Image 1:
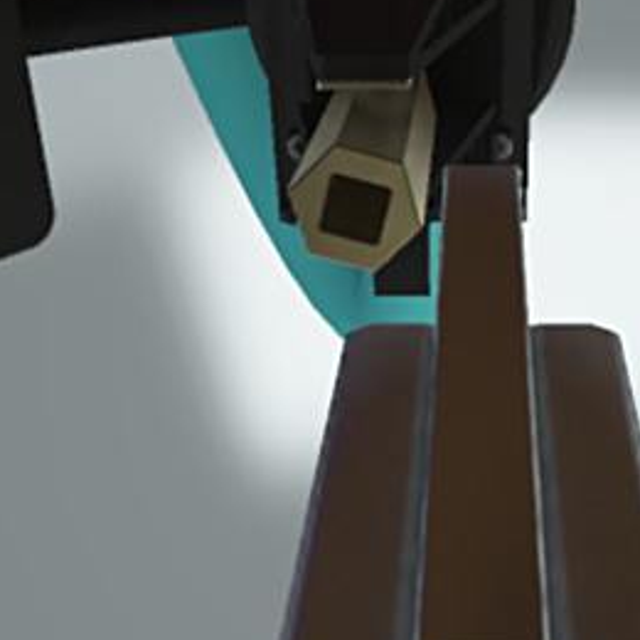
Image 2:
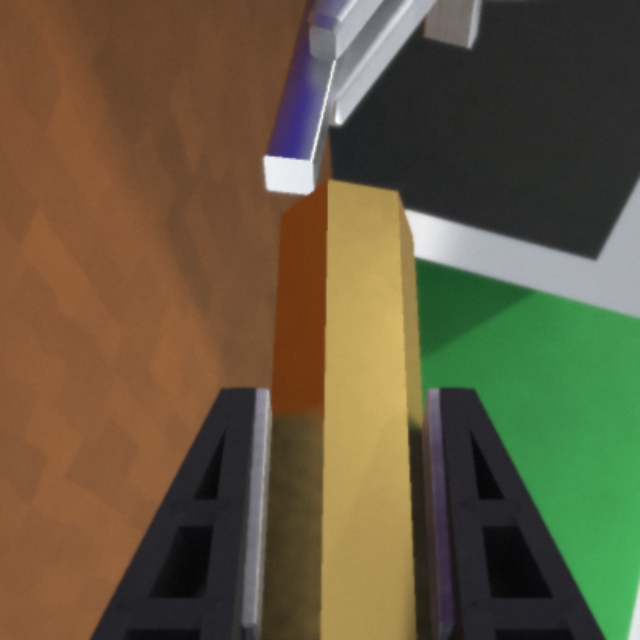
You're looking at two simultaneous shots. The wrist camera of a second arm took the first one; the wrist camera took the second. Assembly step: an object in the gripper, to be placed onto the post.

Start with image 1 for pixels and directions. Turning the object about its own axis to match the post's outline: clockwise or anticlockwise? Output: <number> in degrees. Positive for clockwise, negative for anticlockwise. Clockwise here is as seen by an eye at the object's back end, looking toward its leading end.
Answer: 16.4
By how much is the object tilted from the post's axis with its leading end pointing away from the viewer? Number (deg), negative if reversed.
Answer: -8.3
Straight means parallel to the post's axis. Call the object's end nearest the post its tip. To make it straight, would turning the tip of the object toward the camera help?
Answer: No
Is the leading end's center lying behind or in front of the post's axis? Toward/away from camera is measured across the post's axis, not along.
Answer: behind
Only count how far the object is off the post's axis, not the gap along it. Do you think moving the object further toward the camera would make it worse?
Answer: No
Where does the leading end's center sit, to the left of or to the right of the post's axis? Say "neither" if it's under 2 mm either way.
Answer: left
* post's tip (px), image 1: (481,199)
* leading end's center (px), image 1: (355,210)
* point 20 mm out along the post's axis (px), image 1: (481,107)
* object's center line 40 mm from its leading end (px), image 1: (383,113)
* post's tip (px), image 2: (289,175)
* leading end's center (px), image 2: (348,223)
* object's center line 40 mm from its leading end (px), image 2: (348,594)
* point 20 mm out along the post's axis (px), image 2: (258,298)
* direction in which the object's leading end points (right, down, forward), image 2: [0.00, -0.84, 0.55]
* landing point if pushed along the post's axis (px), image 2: (370,106)
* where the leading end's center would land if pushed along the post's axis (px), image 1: (336,303)
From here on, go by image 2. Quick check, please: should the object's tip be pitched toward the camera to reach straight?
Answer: Yes
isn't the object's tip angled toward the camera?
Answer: no
